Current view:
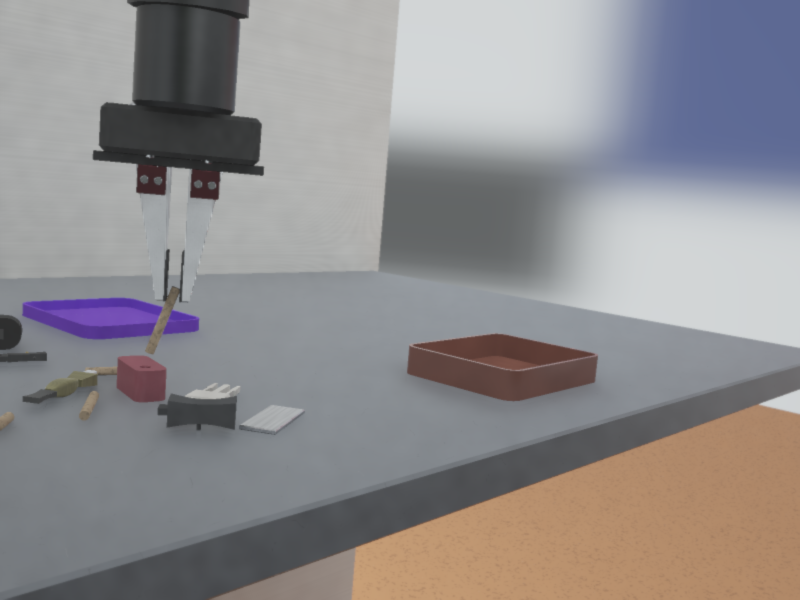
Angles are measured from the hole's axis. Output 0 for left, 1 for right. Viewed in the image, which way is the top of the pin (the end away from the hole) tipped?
1
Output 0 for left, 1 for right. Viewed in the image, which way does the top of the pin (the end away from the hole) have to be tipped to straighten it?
0
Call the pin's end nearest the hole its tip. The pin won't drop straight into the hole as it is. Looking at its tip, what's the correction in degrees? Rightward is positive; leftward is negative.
+19°
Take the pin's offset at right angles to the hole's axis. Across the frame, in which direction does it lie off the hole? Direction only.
right
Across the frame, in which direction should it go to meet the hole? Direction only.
left
